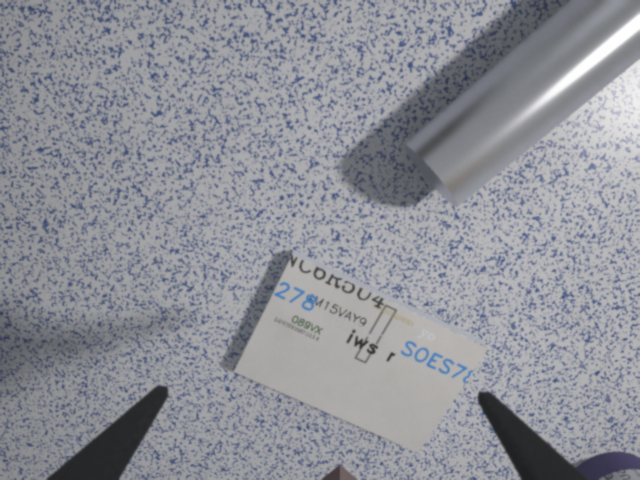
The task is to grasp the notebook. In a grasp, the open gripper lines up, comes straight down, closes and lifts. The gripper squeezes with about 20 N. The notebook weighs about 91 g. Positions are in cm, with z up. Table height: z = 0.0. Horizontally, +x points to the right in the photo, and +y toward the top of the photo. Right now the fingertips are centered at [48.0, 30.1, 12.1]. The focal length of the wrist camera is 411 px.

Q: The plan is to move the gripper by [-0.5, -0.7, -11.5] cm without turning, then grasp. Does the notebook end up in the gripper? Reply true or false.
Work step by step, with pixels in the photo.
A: Open fingertips: [234, 282] and [395, 284]
Their height above the table: 0.6 cm
Way in: clear.
The fingers overlap it by 0.5 cm from their tips.
They meet a corner or a slope.
That's too steep for friction to hold.
Answer: false
